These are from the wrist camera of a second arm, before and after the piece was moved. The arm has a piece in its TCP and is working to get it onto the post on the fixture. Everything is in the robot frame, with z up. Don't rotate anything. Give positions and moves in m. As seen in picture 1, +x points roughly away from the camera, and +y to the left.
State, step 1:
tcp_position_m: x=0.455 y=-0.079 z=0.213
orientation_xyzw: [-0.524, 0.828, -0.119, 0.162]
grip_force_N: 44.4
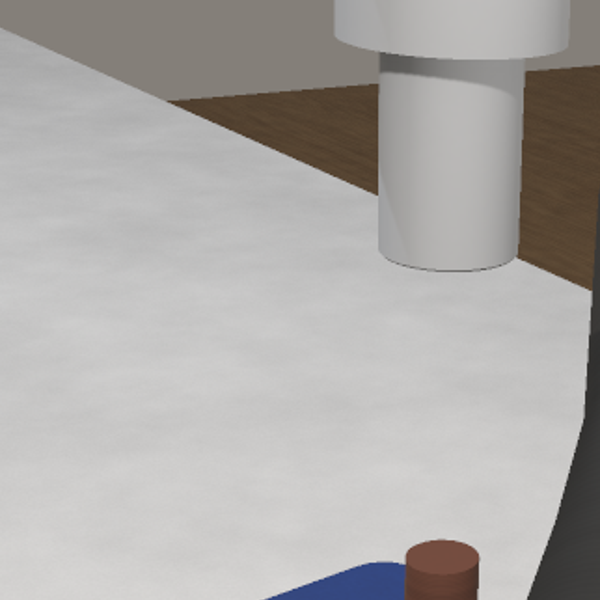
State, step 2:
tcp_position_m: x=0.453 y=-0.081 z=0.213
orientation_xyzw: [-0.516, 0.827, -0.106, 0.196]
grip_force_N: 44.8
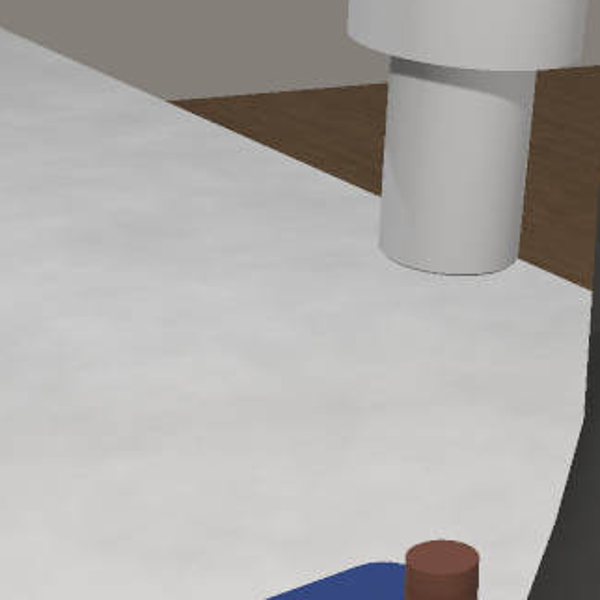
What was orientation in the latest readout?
[-0.516, 0.827, -0.106, 0.196]
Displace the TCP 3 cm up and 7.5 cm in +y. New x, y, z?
x=0.453 y=-0.006 z=0.243
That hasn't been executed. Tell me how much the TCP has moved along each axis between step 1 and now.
x=-0.002 y=-0.002 z=0.000
